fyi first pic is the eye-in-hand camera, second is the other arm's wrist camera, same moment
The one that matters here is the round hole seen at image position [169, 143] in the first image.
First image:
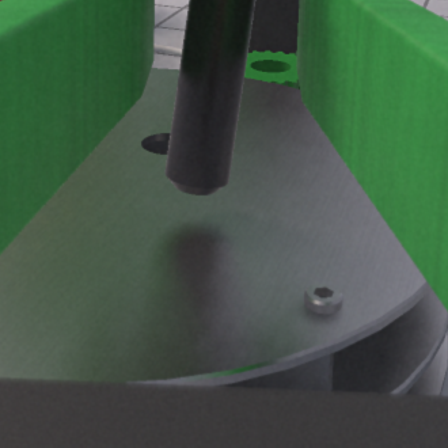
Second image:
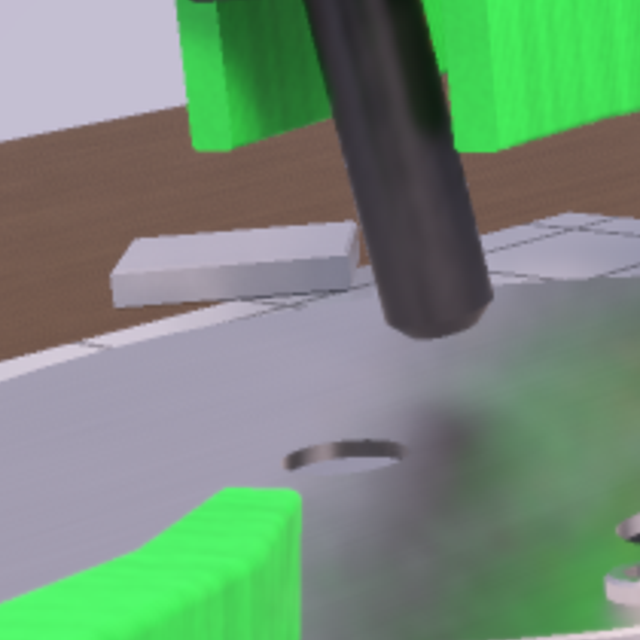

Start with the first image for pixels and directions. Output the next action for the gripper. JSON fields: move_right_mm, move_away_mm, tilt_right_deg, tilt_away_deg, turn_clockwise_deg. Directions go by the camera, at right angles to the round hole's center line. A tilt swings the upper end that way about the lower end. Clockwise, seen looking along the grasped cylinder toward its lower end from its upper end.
{"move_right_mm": -4.9, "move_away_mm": 29.3, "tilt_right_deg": -7, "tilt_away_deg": -6, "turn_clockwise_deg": 0}
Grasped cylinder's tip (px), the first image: [195, 187]
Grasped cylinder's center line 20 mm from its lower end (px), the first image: [212, 70]
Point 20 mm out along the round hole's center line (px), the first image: [171, 46]
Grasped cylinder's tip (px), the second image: [444, 327]
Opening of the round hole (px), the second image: [345, 456]
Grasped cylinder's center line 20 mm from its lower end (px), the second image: [394, 126]
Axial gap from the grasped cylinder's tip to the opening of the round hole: 4.4 mm
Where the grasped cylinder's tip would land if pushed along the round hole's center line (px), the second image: [448, 372]
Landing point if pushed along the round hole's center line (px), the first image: [194, 212]
